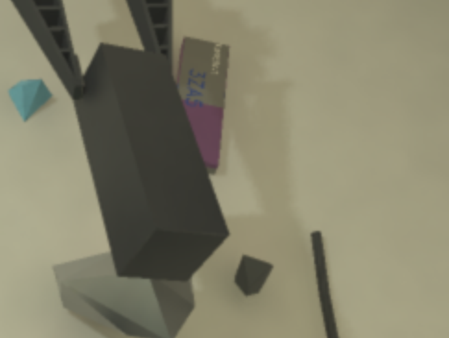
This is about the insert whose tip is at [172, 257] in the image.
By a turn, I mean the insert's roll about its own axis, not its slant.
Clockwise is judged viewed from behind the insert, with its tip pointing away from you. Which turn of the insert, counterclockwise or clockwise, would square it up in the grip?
Clockwise

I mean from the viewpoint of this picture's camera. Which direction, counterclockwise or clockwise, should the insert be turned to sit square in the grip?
Counterclockwise

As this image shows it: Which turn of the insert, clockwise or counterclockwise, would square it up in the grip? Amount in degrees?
Counterclockwise, 14°
